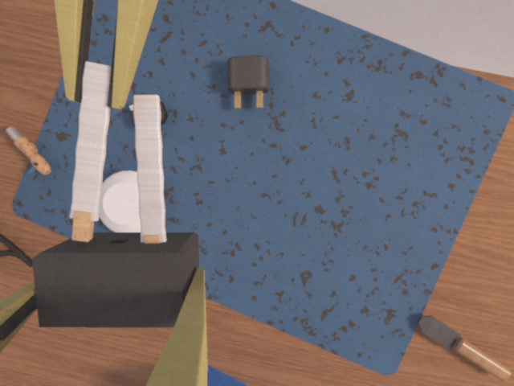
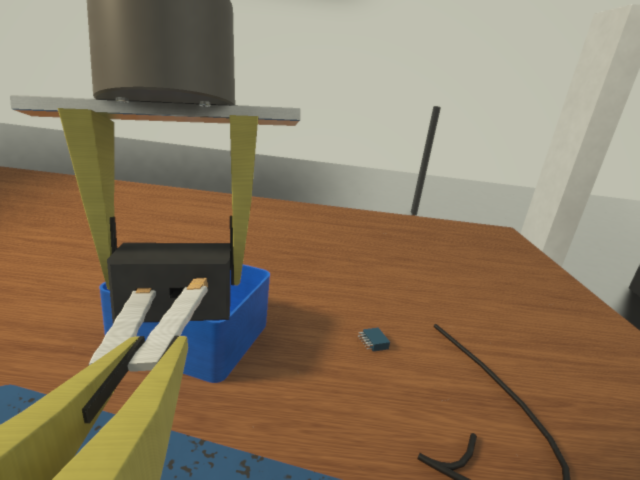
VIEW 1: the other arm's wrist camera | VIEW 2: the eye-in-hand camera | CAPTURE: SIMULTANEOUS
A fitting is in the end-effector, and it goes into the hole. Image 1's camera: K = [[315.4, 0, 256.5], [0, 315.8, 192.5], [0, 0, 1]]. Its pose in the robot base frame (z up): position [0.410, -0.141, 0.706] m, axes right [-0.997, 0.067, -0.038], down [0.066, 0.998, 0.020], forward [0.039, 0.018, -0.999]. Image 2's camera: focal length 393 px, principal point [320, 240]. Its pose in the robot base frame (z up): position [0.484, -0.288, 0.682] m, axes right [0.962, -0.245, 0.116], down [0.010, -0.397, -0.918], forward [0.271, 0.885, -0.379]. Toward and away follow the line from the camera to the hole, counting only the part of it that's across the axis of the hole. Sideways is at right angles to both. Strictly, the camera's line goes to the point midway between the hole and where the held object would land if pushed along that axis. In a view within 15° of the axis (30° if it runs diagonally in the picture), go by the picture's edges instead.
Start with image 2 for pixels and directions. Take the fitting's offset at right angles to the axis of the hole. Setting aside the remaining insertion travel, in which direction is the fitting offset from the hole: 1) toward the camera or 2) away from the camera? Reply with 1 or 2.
1
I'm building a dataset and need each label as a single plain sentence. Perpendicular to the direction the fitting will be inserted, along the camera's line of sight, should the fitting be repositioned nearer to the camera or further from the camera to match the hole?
It should be repositioned further from the camera.
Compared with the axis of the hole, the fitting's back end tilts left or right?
Left
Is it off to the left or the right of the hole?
right
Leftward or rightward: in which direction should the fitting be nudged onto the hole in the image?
Leftward
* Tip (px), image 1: [82, 239]
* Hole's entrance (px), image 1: [118, 241]
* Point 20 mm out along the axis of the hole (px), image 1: [115, 190]
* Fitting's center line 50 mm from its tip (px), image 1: [95, 103]
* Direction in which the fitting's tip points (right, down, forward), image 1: [-0.17, 0.98, 0.13]
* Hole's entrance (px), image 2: [177, 293]
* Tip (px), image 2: [200, 282]
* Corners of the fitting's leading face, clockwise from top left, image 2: [193, 278], [206, 277], [208, 286], [195, 287]
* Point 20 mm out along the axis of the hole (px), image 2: [169, 313]
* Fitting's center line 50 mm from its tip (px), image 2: [160, 342]
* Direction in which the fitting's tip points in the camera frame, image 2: [-0.02, -0.29, 0.96]
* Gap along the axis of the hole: 2.6 mm
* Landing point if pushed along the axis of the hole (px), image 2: [201, 280]
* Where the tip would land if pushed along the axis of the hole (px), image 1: [82, 246]
